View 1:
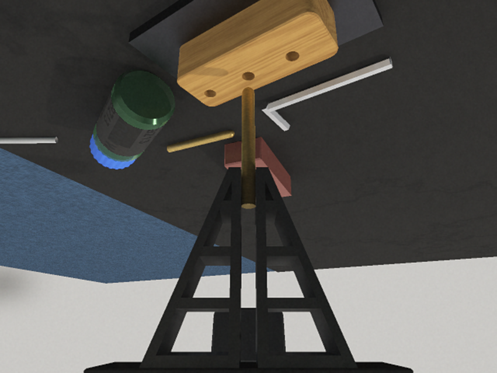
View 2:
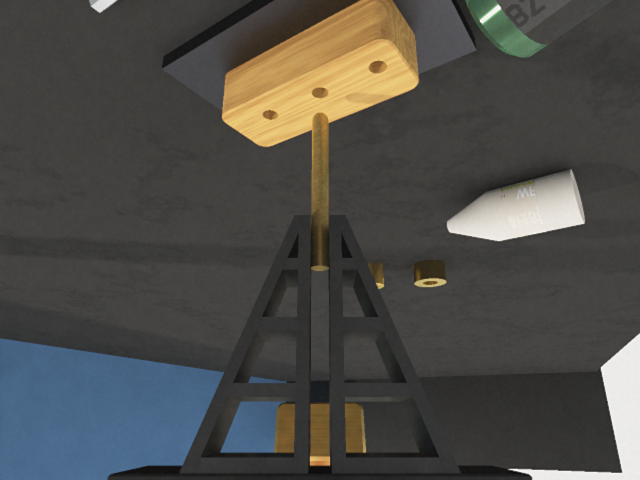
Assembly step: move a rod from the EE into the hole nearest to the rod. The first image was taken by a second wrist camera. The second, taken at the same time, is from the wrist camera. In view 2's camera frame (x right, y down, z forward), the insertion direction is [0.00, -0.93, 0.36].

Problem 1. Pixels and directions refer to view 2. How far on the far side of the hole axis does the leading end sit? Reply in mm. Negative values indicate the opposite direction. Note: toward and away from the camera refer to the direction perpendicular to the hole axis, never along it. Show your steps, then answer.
View 2: leading end at (320, 113), hole at (320, 92)
View 1: leading end at (248, 88), hole at (248, 76)
Let g be the gap along the axis, d the offset away from view 2's camera, and s the offset to the right in view 2
s ≈ 0.1 mm
In view 2 it looks 6.4 mm out along the axis: 0.78 g + 0.62 d = 6.4
In view 1 it looks 4.8 mm out along the axis: 0.77 g - 0.63 d = 4.8
Solving: g = 7.2 mm, d = 1.2 mm
Final answer: 1.2

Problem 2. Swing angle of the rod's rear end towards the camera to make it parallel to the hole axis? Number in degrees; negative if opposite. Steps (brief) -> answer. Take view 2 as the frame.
Leading end at (320, 113)
50 mm back along its center line: (319, 264)
If it were straight, that would be at (320, 263)
The difference has a component of 0.7 px further from the camera
At about 1.11 px/mm, that's 0.7 / 1.11 = 0.6 mm
Its rear end leans asin(0.6 / 50) = 1° that way, so its leading end points nearer to the camera
Final answer: 1
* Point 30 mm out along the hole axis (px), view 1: (248, 138)
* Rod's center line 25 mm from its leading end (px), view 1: (248, 141)
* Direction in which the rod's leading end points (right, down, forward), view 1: [0.00, -0.92, 0.39]
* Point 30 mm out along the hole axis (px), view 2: (320, 175)
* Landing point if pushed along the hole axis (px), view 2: (320, 95)
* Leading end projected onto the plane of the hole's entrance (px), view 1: (248, 74)

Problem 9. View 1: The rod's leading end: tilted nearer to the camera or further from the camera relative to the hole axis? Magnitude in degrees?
1° further
